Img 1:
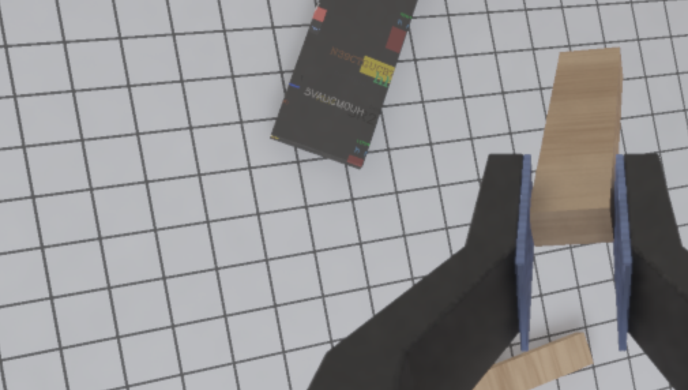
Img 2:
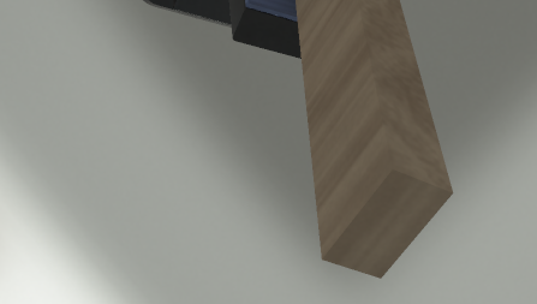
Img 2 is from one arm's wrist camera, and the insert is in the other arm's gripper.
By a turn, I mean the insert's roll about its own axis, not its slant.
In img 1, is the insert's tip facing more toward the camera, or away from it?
Away

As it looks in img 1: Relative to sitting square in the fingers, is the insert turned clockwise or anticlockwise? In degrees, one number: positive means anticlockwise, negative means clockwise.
+8

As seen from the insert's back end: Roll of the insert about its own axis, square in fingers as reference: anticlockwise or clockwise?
Anticlockwise

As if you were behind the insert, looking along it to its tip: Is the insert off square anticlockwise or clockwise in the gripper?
Anticlockwise

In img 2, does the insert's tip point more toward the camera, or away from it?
Toward

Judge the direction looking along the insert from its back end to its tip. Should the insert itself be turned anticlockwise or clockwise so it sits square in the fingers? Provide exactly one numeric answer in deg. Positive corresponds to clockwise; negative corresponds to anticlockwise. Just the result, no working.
+8
